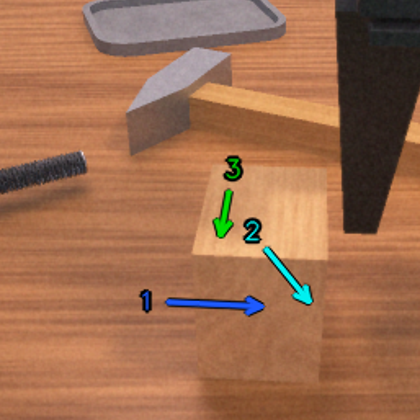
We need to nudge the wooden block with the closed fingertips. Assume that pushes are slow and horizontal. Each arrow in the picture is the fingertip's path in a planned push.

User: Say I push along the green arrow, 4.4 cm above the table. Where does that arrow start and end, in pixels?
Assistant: From (228, 192) to (220, 234)

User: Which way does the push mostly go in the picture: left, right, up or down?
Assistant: down

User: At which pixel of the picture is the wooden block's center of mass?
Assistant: (264, 270)

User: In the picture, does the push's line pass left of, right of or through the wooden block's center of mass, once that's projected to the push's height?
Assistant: Left of it

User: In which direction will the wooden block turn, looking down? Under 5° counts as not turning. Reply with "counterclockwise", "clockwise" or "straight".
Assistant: counterclockwise
